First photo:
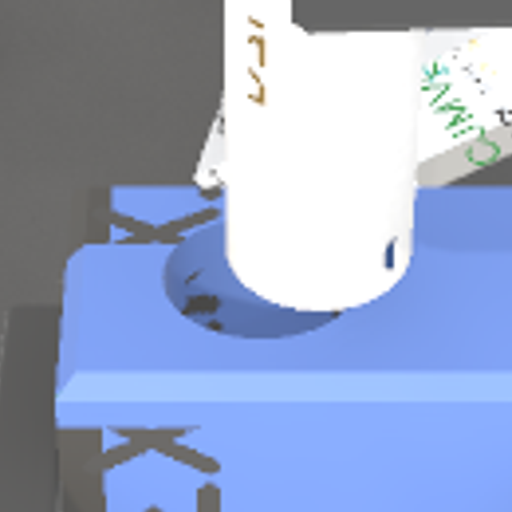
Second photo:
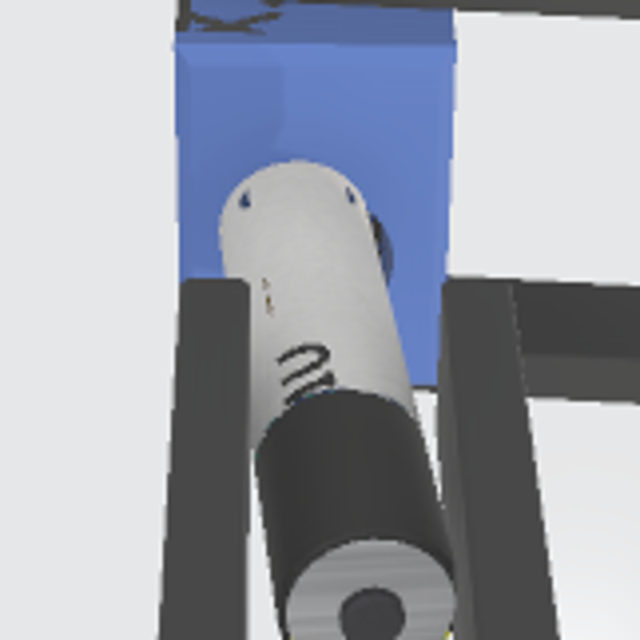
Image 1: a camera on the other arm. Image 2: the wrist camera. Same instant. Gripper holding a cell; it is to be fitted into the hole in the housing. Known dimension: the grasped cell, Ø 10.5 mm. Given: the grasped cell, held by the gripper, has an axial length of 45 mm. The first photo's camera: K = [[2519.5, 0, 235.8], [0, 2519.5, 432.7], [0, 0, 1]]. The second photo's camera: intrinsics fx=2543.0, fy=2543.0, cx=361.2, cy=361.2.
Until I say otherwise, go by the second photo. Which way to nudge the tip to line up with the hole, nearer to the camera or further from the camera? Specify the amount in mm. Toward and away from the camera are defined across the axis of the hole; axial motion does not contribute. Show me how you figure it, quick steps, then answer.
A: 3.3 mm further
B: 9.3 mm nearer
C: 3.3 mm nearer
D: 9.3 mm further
The second photo: tip at (293, 225), hole at (315, 261)
The first photo: tip at (318, 251), hole at (261, 276)
Let g be the gap along the axis, d the offset away from the second photo's camera, and s the offset to the right in the second photo
s ≈ -1.5 mm
In the second photo it looks -2.6 mm out along the axis: 0.5 g + 0.87 d + 0.01 s = -2.6
In the first photo it looks 1.4 mm out along the axis: 0.79 g - 0.02 d - 0.61 s = 1.4
Solving: g = 0.5 mm, d = -3.3 mm
Answer: A

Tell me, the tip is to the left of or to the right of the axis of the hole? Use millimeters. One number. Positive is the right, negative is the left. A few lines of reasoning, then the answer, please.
Tip at (293, 225), hole at (315, 261)
Gap along the axis ≈ 0.6 mm
Pushed straight in, it lands at (293, 221)
Its miss has a component of 20.9 px to the left
Scale that way ≈ 14.15 px/mm
Offset = 20.9 / 14.15 = 1.5 mm
Answer: -1.5

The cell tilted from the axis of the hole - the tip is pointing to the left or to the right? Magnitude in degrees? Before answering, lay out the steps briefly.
Tip at (293, 225)
30 mm back along its center line: (342, 467)
If it were straight, that would be at (295, 468)
The difference has a component of 46.8 px to the right
At about 16.61 px/mm, that's 46.8 / 16.61 = 2.8 mm
Its rear end leans asin(2.8 / 30) = 5° that way, so its tip points to the left
Answer: 5° left
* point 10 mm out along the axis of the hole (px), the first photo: (262, 129)
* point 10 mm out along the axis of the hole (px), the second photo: (316, 335)
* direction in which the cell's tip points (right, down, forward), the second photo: [-0.12, -0.53, 0.84]
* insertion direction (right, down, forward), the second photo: [-0.03, -0.53, 0.85]
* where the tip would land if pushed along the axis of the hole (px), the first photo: (318, 259)

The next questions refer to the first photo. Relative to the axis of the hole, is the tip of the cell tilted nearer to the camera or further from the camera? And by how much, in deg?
5° further
